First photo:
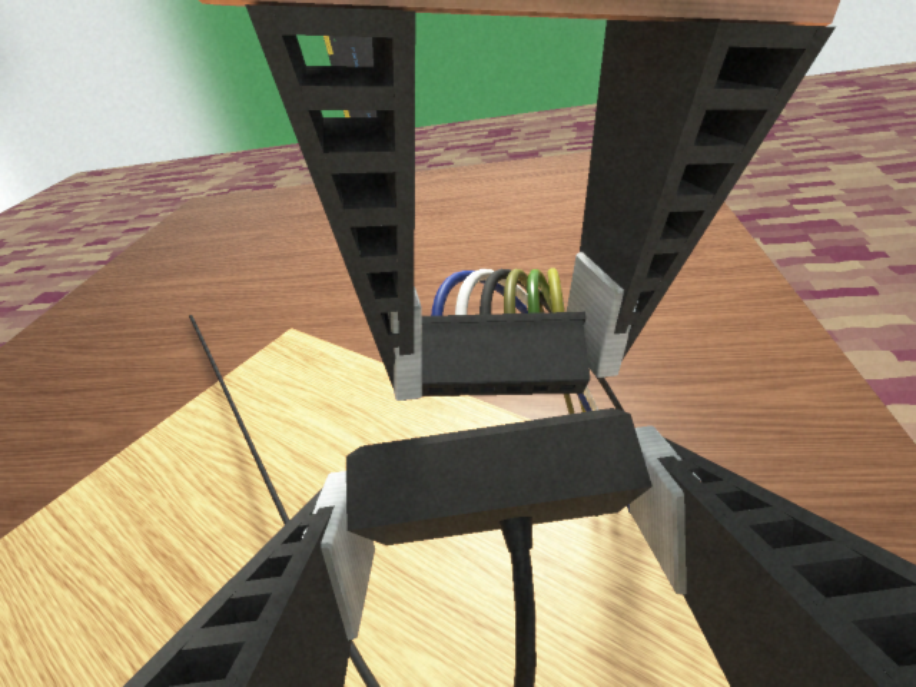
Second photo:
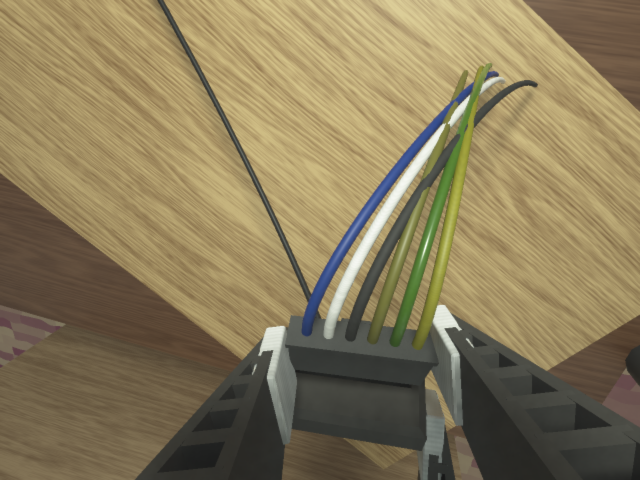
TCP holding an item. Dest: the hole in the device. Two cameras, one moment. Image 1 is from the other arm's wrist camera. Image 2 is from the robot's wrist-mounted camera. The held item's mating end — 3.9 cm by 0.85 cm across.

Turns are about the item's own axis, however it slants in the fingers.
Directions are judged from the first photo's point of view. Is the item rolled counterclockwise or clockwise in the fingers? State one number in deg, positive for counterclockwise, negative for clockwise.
11
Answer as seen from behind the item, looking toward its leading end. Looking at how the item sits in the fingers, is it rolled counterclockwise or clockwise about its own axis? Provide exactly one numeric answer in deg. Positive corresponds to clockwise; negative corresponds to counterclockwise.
11
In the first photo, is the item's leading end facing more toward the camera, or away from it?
toward
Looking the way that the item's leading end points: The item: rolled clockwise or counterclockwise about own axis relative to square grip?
clockwise
